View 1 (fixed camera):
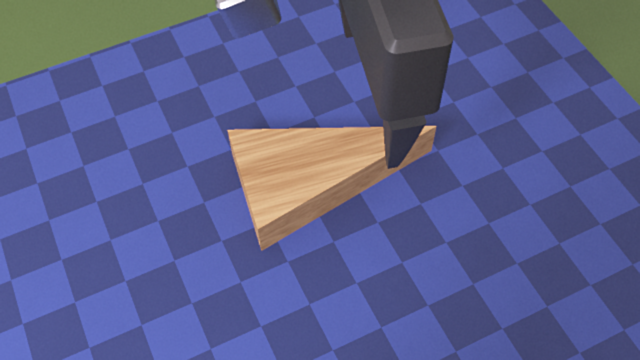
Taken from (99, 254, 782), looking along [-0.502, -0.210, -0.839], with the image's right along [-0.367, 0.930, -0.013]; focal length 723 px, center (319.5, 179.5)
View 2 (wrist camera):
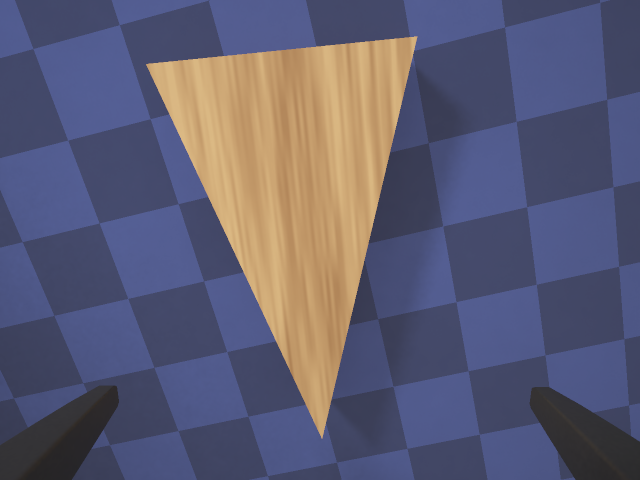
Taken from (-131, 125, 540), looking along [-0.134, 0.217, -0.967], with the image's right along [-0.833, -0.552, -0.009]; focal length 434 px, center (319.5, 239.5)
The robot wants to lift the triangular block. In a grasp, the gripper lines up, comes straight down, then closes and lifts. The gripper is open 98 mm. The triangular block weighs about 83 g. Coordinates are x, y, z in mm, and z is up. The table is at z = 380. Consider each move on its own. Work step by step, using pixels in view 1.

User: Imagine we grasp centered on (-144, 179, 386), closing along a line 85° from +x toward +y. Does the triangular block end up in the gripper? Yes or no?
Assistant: Open fingertips: (290, 157) and (427, 213)
Their height above the table: 6 mm
Way in: a finger hits the triangular block at (287, 140).
Answer: No

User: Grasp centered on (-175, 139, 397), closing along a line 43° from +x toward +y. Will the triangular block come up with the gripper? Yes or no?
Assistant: Open fingertips: (291, 70) and (345, 177)
Their height above the table: 17 mm
Way in: a finger hits the triangular block at (349, 167).
Answer: No

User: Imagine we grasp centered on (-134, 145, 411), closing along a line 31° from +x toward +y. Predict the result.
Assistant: Open fingertips: (291, 99) and (314, 227)
Their height above the table: 31 mm
Way in: clear.
Between the pads: nothing. They close 3 mm short of it.
Answer: The fingers miss it, and close on air.

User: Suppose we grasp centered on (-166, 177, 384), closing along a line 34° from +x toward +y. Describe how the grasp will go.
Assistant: Open fingertips: (348, 103) and (383, 221)
Their height above the table: 4 mm
Way in: clear.
The fingers overlap it by 23 mm from their tips.
Width at the pads: 30 mm
Once gripped, the pads press on it about 15° from head-on.
Weight: about 83 g
Center of mass: (309, 171), 39 mm horizontally from the middle of where it's gripped
The pads can hold that.
Answer: It's held firmly, and lifts cleanly.

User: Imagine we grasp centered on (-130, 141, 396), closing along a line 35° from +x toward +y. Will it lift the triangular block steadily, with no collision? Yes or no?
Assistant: Open fingertips: (278, 116) and (311, 240)
Their height above the table: 16 mm
Way in: clear.
The fingers overlap it by 12 mm from their tips.
Width at the pads: 59 mm
Once gripped, the pads press on it about 15° from head-on.
Weight: about 83 g
Center of mass: (309, 171), 10 mm horizontally from the middle of where it's gripped
The pads can hold that.
Answer: Yes
